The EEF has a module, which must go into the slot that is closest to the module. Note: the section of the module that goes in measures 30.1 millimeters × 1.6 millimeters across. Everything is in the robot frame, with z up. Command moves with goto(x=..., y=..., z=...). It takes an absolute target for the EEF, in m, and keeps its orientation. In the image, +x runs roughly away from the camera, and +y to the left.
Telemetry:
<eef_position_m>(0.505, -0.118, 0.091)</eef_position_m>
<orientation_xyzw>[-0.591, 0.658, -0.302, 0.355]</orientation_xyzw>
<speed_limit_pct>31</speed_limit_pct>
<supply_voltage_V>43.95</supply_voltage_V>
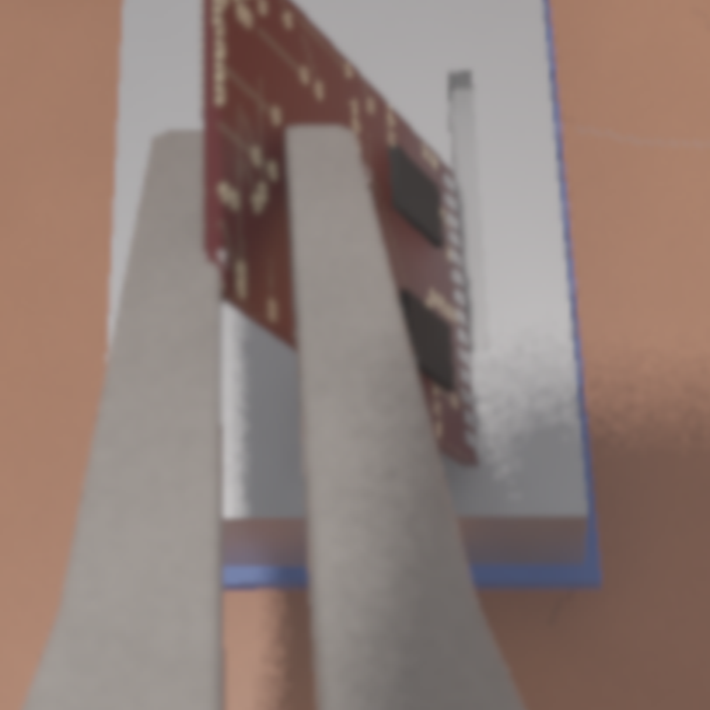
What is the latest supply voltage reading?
43.95 V
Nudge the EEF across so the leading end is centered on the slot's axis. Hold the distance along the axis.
goto(x=0.518, y=-0.121, z=0.091)
